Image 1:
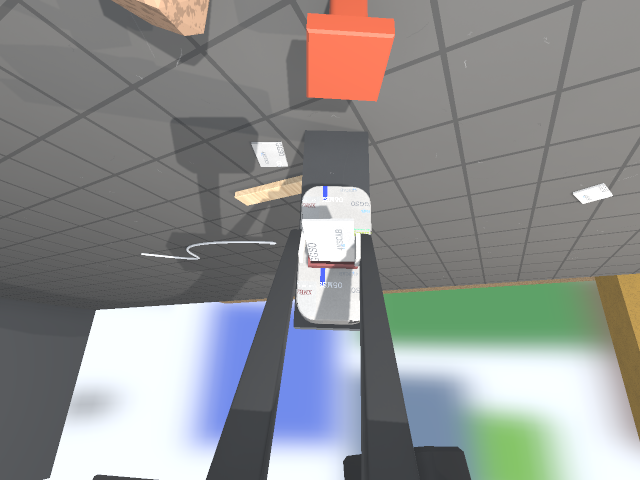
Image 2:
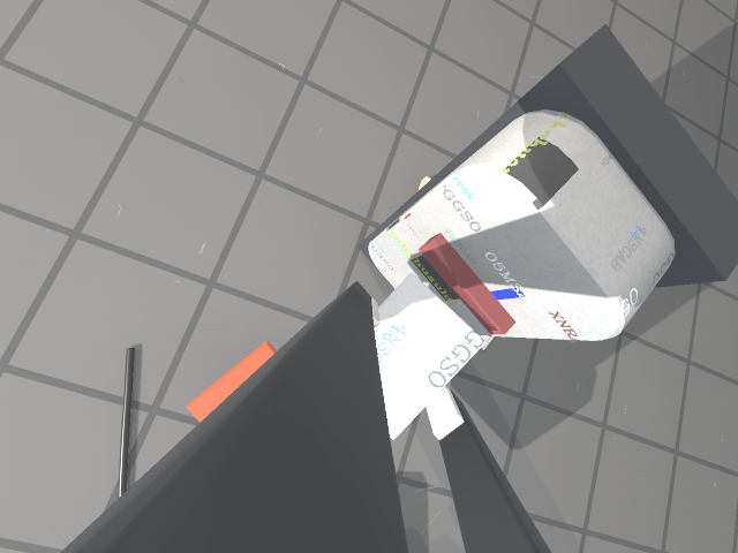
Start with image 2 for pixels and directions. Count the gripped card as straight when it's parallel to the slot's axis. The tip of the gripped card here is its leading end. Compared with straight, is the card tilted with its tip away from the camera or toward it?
It's tilted with its tip toward the camera.
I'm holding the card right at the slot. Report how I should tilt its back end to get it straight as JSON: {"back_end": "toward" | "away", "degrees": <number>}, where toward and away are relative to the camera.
{"back_end": "toward", "degrees": 19}
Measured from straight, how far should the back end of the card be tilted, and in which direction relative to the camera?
19°, toward the camera
